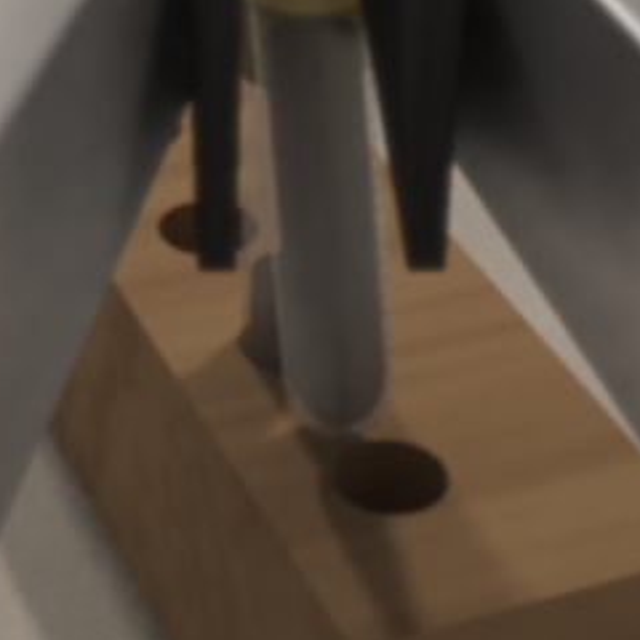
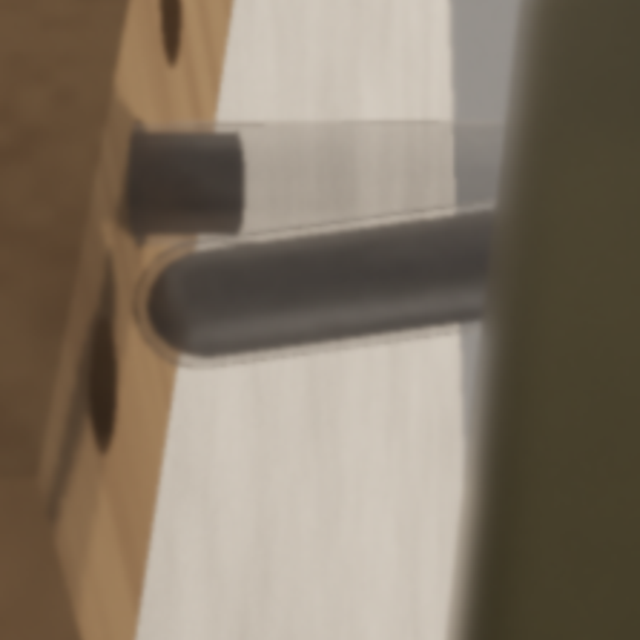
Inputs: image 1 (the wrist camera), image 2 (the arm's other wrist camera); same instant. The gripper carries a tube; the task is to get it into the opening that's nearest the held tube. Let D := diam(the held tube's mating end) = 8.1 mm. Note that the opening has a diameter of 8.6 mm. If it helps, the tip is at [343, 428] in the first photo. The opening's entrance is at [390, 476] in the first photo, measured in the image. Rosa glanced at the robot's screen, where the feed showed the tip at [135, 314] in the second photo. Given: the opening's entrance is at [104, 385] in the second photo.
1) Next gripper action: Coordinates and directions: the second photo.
Swing the tube's rear end 8° down in the image, pivoting on its tip. Move the tube 4.4 mm down in the image and 1.5 mm towards the camera. Then guide it straight in.
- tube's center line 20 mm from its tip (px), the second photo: [454, 269]
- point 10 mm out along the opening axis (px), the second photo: [266, 384]
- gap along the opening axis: 1.7 mm
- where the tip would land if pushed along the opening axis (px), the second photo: [109, 314]
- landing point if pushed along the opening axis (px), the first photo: [343, 446]
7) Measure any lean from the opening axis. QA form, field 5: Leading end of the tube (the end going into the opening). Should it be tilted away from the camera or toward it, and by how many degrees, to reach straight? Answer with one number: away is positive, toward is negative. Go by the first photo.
4°
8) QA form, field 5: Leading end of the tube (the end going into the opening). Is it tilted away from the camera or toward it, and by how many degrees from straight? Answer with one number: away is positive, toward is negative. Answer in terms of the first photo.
-4°
